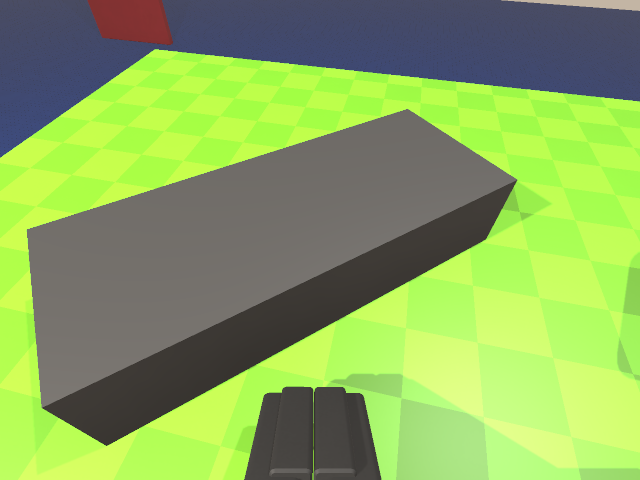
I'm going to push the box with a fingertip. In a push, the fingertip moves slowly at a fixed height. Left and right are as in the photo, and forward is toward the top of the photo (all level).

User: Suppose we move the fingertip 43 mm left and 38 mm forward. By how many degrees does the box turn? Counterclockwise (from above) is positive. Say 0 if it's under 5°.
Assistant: -22
